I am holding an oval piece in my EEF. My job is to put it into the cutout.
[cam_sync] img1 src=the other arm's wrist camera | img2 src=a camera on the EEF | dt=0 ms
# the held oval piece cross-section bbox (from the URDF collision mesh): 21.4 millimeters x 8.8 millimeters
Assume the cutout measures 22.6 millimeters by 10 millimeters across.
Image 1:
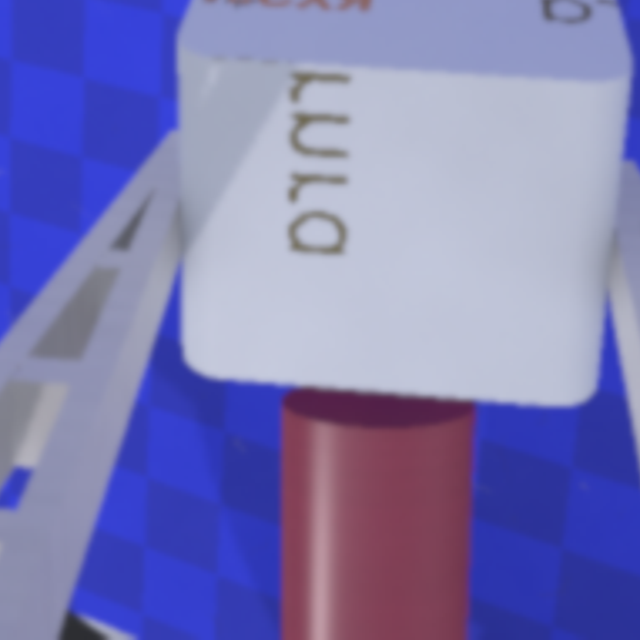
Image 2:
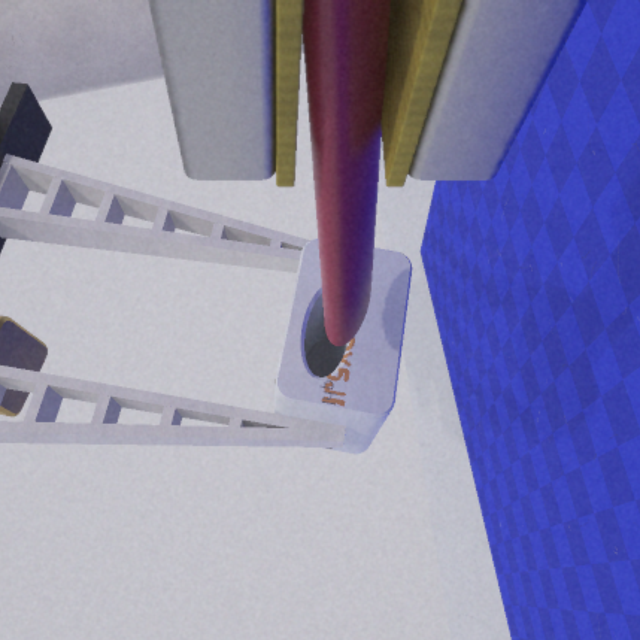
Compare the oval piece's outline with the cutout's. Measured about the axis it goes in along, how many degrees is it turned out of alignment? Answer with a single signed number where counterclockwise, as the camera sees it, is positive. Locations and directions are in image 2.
-4 degrees

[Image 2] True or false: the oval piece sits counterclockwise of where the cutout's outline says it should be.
False.

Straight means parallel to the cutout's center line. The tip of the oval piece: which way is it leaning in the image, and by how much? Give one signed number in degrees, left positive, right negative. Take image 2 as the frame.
-7°

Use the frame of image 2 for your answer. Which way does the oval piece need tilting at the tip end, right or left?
Left

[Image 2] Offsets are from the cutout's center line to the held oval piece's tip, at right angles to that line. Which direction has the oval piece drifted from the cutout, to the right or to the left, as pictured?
It has drifted to the right.

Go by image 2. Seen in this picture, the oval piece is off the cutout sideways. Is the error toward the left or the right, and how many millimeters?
Toward the right, 2.8 mm

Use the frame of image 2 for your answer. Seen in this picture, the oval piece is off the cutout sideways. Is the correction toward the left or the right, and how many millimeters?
Toward the left, 2.8 mm

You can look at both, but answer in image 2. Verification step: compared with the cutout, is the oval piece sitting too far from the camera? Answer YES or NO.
YES

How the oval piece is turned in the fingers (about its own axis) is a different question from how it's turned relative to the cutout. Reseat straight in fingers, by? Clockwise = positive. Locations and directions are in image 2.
-15°

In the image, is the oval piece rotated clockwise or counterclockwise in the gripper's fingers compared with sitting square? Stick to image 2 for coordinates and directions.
clockwise
